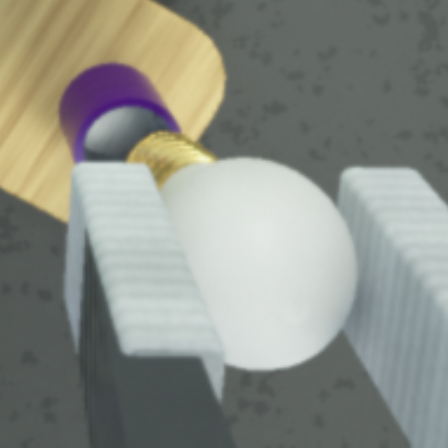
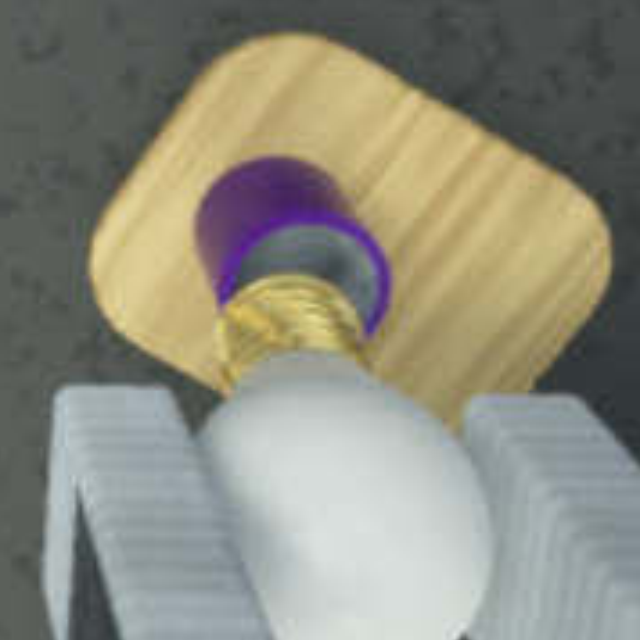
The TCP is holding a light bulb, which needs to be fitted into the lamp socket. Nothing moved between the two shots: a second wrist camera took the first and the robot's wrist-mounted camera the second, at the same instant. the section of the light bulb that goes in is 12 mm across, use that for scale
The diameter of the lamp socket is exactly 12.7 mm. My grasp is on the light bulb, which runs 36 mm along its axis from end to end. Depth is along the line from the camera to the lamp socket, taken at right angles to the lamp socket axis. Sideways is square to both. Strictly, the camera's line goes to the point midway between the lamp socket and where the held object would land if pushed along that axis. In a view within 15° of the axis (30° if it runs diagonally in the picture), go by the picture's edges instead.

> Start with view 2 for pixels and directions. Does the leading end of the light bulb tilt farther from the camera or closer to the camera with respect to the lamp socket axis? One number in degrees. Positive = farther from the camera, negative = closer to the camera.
-2

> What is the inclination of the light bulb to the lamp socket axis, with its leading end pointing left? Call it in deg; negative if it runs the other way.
-8

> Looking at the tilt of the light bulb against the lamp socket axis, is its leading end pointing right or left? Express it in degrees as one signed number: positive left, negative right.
-8

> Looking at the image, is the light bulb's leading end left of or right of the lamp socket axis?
Left

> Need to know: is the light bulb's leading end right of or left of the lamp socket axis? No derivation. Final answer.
Left
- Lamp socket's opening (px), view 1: (129, 150)
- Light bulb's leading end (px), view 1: (165, 173)
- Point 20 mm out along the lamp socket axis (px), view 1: (166, 223)
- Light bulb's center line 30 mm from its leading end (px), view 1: (268, 280)
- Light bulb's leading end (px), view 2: (288, 330)
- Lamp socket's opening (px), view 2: (304, 290)
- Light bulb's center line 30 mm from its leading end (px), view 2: (336, 568)
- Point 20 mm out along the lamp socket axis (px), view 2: (365, 405)
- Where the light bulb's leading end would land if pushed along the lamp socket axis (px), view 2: (269, 291)
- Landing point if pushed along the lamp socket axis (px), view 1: (151, 148)
